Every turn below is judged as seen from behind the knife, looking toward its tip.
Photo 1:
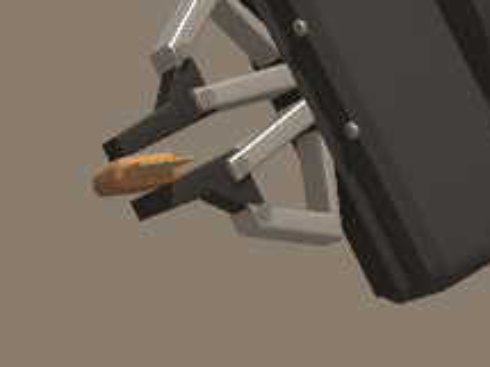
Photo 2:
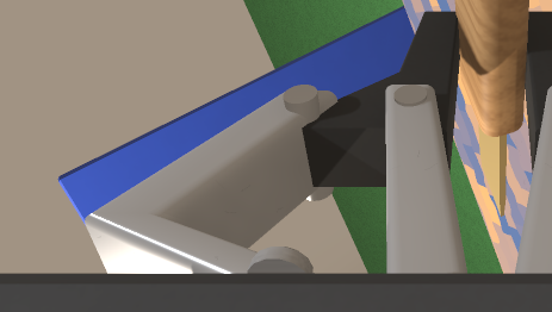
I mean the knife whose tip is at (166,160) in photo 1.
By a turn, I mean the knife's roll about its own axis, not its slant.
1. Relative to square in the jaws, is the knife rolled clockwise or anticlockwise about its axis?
anticlockwise

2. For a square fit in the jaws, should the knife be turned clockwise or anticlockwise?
clockwise
